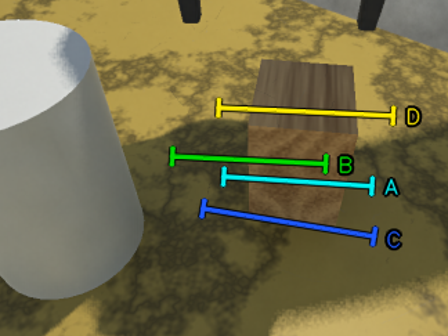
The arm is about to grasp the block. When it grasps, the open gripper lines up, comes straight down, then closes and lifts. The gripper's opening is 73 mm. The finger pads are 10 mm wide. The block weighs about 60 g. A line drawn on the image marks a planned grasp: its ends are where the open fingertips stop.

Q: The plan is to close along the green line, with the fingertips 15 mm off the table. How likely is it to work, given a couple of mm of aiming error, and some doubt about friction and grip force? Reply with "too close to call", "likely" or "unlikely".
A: unlikely
